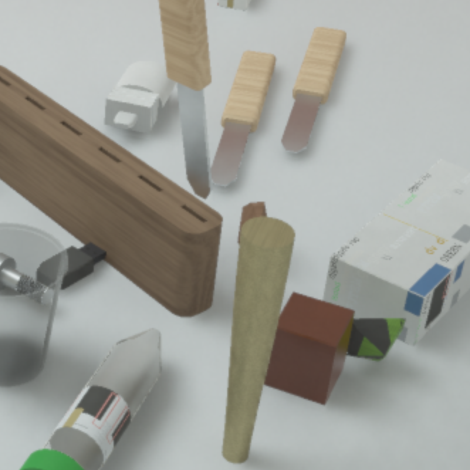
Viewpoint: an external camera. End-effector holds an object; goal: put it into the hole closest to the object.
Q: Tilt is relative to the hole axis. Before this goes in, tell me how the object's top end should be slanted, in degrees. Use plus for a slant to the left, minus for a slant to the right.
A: -9.2°
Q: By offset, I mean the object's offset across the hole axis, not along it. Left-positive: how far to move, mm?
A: 2.3 mm
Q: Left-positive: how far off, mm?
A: -2.3 mm
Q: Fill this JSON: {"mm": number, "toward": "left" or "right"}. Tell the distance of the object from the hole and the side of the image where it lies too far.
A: {"mm": 2.3, "toward": "right"}
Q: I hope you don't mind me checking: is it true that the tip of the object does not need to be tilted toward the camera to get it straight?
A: No
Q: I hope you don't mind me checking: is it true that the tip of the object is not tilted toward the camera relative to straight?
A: Yes
